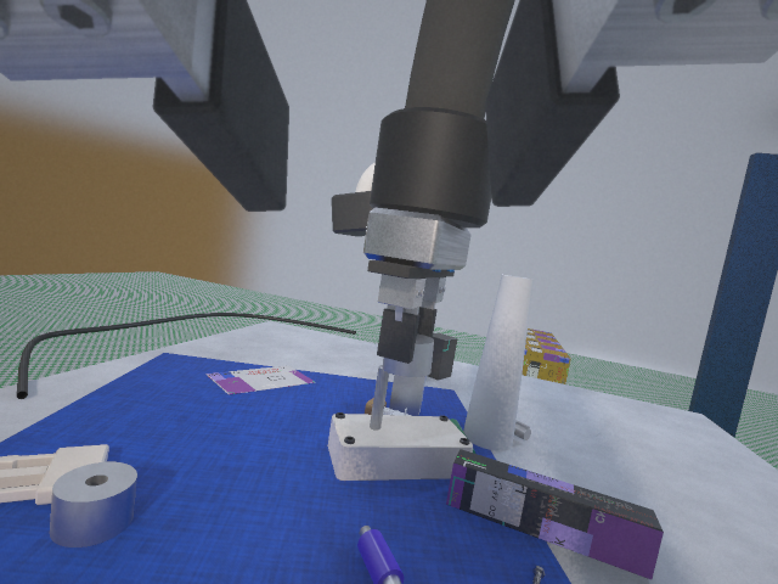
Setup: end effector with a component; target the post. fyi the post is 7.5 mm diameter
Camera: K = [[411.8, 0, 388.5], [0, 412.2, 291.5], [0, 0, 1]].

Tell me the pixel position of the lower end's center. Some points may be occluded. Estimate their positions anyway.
(406, 369)
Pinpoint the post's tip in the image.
(384, 366)
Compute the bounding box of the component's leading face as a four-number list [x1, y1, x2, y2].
[382, 362, 430, 377]
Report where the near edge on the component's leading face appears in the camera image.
(406, 377)
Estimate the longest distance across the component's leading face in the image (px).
49
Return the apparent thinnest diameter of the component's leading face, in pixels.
14
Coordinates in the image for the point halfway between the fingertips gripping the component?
(405, 352)
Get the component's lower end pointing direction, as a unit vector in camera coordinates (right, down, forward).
[-0.09, 0.99, 0.11]
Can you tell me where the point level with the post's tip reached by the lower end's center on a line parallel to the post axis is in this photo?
(406, 373)
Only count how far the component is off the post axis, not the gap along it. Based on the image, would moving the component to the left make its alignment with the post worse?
No
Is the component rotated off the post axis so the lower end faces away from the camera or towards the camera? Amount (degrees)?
0 deg
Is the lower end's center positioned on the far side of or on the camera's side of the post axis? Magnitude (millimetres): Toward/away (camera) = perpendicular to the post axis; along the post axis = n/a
Unclear from this view: probably between 12 mm to the camera's side and 0 mm. A closer look or another angle would help.
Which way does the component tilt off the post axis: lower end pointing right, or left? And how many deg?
4 deg right
